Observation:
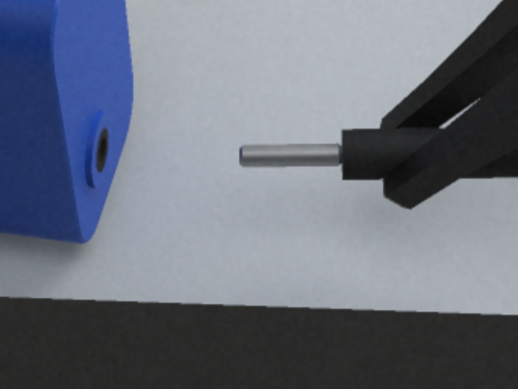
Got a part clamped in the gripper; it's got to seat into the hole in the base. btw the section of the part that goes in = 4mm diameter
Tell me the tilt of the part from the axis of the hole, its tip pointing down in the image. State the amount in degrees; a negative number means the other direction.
8

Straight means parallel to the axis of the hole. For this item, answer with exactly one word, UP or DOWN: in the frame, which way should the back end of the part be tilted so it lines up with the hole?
DOWN

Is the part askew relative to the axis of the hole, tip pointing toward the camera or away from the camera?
toward

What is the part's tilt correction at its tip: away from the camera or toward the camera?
The tip needs 5° away from the camera.

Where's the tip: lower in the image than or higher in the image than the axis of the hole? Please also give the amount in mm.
higher, 2.0 mm

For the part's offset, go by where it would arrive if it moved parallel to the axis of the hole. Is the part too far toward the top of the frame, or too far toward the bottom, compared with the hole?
Too far toward the top
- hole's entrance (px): x=102, y=150
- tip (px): x=239, y=156
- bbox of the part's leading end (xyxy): [239, 148, 240, 164]
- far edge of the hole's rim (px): x=105, y=150
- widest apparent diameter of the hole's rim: 26 px
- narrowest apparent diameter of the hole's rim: 6 px
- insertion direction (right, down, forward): [-0.98, -0.12, 0.15]
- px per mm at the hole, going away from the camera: 1.3
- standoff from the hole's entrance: 25.3 mm
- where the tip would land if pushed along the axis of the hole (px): x=100, y=138
